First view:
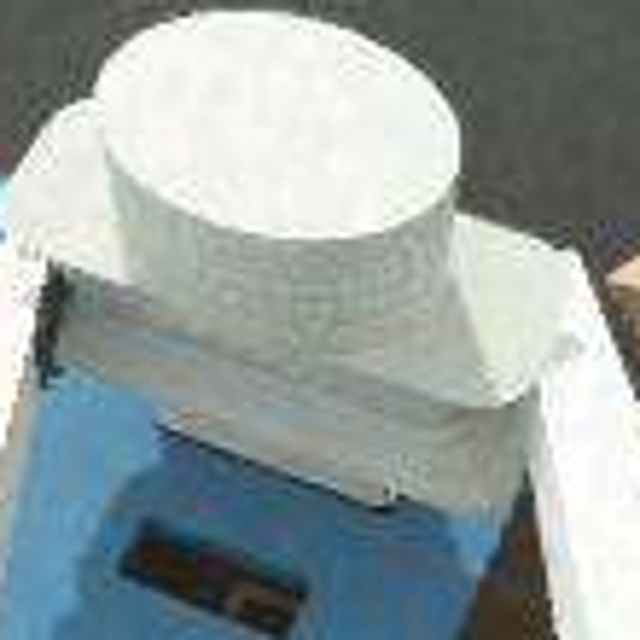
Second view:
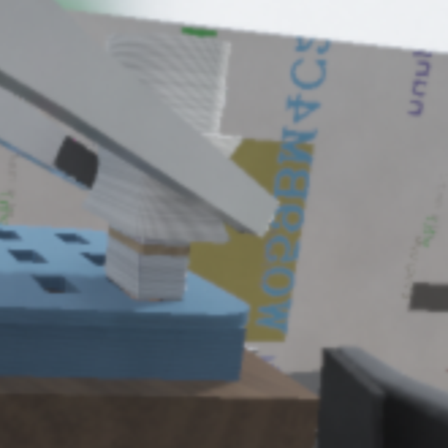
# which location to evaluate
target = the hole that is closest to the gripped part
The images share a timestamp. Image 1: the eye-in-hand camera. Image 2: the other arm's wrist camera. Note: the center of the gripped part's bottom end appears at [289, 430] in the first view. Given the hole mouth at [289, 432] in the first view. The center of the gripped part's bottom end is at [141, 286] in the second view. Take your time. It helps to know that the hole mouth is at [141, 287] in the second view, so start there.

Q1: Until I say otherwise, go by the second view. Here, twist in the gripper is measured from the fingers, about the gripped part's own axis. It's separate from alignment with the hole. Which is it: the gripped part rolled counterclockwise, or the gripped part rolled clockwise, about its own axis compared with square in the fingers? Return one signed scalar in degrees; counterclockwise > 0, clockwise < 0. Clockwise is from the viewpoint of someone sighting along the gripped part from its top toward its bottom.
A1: -24
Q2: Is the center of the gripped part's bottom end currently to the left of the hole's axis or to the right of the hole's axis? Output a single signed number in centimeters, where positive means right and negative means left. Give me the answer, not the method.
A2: 0.01
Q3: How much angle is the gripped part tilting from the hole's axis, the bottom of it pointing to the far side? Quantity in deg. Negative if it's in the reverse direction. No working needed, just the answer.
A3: 0
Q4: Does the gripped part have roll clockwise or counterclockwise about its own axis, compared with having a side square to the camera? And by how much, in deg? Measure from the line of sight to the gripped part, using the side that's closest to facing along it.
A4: Counterclockwise, 17°
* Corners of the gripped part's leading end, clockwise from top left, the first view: [200, 355], [419, 435], [383, 509], [160, 425]
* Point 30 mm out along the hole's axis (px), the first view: [282, 257]
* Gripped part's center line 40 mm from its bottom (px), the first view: [278, 183]
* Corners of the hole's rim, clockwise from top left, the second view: [101, 274], [147, 276], [186, 302], [134, 300]
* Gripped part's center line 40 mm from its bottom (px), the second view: [162, 84]
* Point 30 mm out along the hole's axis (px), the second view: [157, 138]
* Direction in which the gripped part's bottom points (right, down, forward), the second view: [-0.08, 0.96, 0.28]
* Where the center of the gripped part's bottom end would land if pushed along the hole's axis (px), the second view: [141, 287]
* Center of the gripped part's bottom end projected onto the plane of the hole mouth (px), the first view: [289, 431]
